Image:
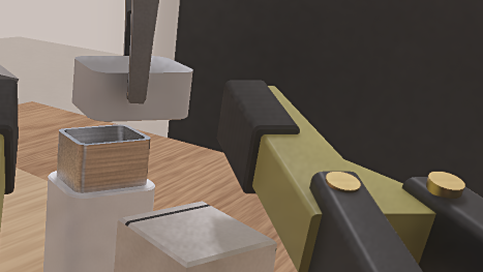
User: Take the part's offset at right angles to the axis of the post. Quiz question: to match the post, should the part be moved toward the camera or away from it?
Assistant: Away from it
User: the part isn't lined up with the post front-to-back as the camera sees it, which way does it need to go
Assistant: back, away from the camera
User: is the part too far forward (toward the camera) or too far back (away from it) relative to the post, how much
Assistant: too far forward, 15 mm
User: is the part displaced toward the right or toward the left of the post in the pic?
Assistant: toward the right
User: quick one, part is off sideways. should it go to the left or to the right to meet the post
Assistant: to the left
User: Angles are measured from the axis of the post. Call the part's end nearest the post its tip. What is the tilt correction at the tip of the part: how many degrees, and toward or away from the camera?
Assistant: 2° toward the camera
